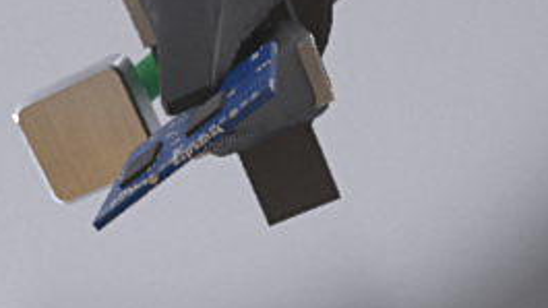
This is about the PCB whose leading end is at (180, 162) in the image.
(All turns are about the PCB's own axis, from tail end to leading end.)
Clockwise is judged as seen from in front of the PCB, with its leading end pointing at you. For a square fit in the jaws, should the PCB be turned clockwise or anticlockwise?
Clockwise
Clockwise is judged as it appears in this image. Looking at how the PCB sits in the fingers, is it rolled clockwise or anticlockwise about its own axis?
Anticlockwise
